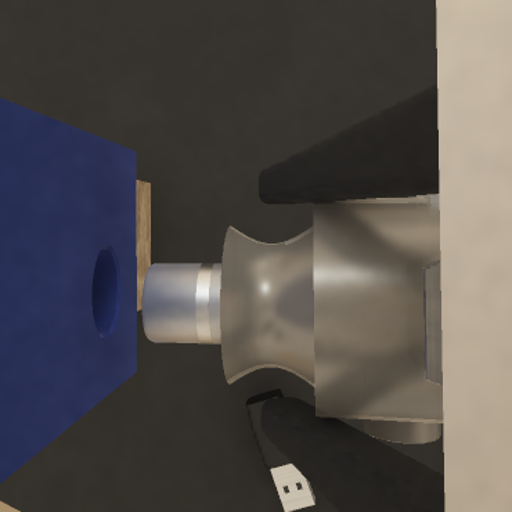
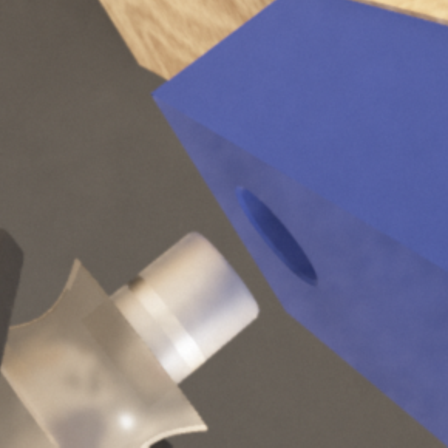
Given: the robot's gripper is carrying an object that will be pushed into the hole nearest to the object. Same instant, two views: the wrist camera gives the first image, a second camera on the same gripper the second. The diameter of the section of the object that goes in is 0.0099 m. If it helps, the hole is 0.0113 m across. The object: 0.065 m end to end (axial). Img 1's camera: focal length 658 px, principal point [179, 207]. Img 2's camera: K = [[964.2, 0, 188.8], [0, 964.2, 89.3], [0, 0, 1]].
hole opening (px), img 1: [107, 291]
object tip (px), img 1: [151, 302]
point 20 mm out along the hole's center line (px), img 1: [261, 293]
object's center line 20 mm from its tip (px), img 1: [312, 305]
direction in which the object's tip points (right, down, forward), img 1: [-0.98, 0.01, 0.20]
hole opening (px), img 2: [275, 236]
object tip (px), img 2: [225, 271]
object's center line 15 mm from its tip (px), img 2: [98, 377]
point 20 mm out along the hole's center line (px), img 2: [111, 372]
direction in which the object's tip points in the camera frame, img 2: [0.78, -0.59, 0.22]
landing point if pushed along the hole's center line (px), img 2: [275, 231]
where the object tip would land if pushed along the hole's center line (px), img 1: [105, 301]

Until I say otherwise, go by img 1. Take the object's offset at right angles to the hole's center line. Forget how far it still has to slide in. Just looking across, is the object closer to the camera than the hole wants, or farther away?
closer
